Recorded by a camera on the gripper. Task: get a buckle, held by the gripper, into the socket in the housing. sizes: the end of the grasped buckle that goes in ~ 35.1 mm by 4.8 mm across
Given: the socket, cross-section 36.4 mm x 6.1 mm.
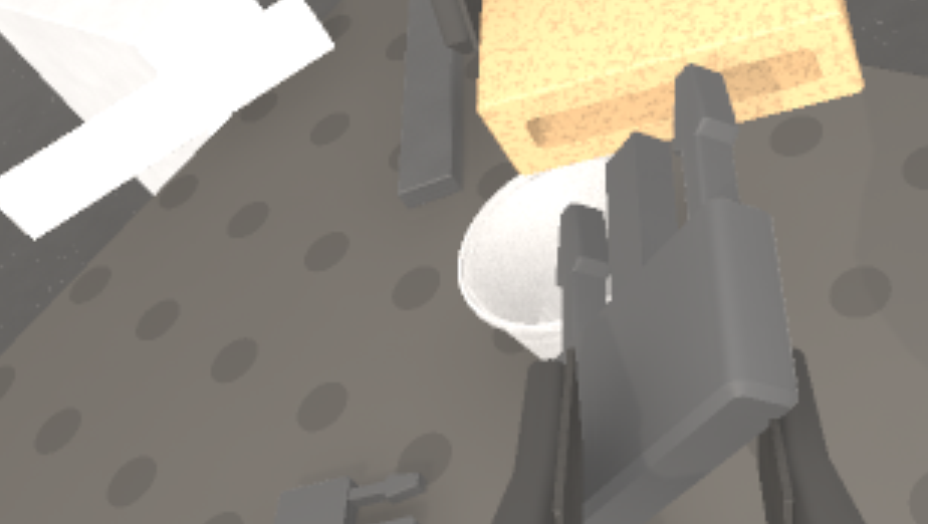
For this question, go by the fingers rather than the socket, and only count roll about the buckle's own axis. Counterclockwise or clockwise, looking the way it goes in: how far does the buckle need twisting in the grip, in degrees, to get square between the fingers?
counterclockwise, 32 degrees
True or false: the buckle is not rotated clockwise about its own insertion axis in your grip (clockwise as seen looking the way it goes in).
False
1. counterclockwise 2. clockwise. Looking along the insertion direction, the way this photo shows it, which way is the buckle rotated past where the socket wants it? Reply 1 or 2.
1
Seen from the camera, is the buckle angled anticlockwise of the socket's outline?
Yes
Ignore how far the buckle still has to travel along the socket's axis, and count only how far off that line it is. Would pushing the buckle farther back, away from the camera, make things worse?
Yes
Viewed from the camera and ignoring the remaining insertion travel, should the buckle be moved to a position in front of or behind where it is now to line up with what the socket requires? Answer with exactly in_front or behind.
in_front
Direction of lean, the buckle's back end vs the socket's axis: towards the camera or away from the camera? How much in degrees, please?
0 degrees
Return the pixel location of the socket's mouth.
(671, 100)
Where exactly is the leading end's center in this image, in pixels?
(637, 150)
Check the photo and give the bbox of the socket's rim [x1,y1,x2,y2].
[521, 46, 823, 151]
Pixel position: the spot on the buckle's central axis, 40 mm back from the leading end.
(657, 471)
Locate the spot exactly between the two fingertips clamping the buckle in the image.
(668, 409)
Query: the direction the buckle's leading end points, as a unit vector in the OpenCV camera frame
[-0.06, -0.74, 0.67]
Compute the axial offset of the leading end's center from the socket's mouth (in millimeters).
6.5 mm
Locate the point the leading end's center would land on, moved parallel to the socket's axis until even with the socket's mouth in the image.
(634, 108)
